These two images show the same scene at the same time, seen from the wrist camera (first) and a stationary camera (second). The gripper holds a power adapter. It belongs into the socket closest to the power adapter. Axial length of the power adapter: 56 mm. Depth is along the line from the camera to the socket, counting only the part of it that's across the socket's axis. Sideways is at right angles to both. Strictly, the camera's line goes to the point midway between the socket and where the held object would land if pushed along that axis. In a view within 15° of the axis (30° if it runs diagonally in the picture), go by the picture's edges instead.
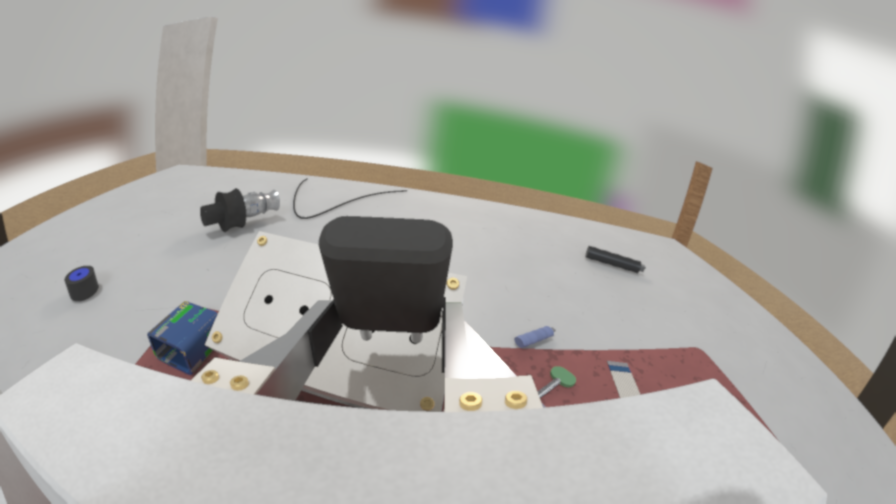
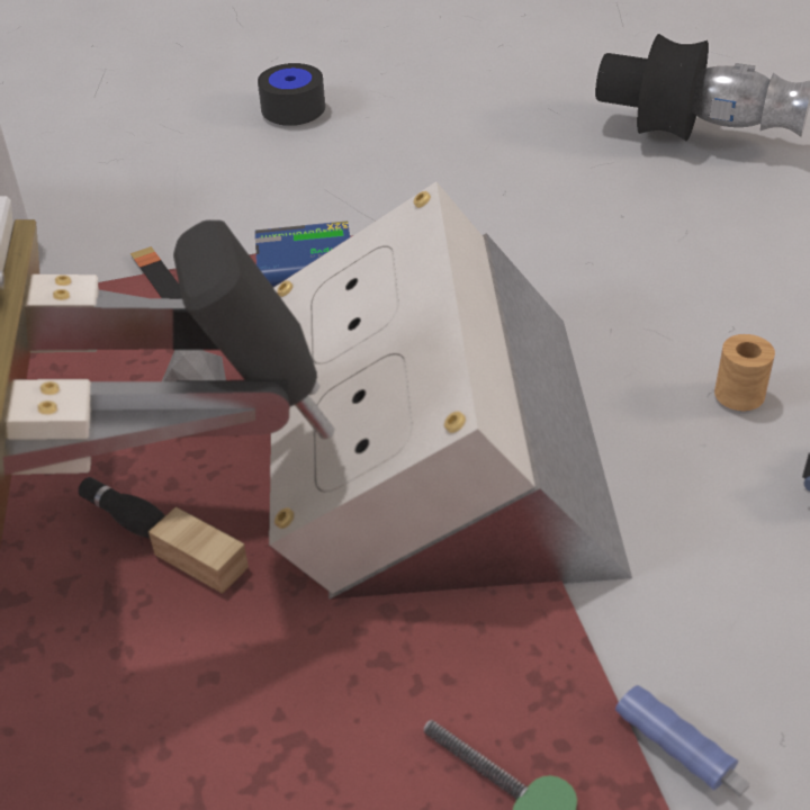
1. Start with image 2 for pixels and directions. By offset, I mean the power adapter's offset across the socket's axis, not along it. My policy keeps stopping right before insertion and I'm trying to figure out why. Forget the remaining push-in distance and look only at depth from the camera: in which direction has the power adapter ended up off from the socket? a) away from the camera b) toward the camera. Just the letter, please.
a
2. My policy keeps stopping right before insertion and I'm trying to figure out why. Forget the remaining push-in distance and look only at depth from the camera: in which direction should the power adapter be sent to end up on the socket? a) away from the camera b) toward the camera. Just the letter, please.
b
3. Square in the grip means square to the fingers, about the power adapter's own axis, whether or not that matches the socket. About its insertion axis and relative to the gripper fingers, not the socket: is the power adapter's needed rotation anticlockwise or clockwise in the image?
clockwise
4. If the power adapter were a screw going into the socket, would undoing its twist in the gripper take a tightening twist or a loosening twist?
It would take a tightening twist of 2 degrees.
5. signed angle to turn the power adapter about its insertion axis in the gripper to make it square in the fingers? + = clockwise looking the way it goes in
+2°
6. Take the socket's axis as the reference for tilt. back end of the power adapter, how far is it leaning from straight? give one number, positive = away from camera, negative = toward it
-5°
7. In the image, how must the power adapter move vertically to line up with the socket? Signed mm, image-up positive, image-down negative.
+5.2 mm
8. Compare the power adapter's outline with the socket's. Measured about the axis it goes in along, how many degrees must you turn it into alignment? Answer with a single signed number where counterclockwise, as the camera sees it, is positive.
-12 degrees
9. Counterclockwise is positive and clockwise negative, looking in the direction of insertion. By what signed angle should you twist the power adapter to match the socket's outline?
-12°
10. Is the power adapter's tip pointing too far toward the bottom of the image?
Yes
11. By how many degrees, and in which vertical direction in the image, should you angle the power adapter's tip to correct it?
8° up
